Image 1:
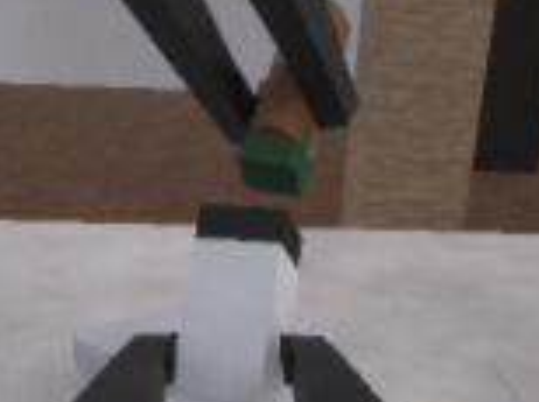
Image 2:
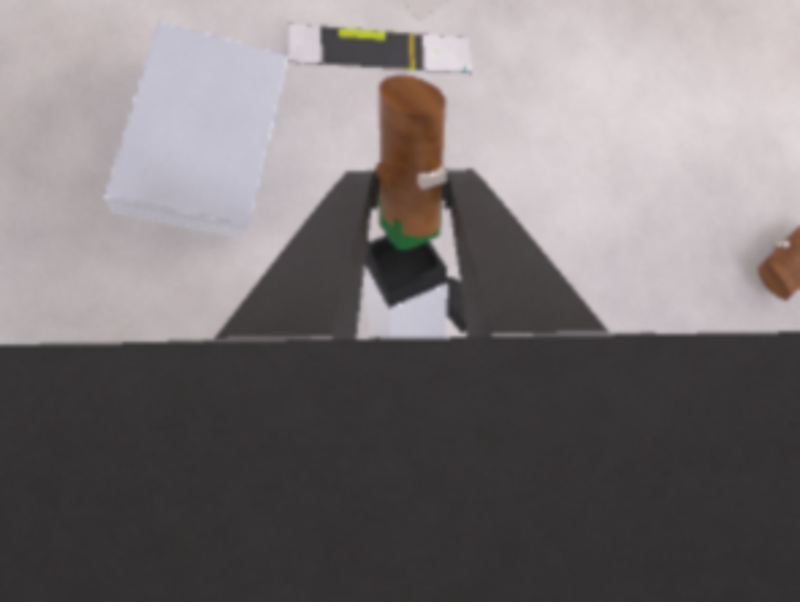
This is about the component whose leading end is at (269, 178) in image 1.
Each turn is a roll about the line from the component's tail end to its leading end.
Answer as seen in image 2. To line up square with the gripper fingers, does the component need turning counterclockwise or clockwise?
Clockwise
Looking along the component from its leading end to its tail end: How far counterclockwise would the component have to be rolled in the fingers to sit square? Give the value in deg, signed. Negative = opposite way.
28.5
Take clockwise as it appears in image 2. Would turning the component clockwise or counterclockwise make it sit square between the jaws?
Clockwise
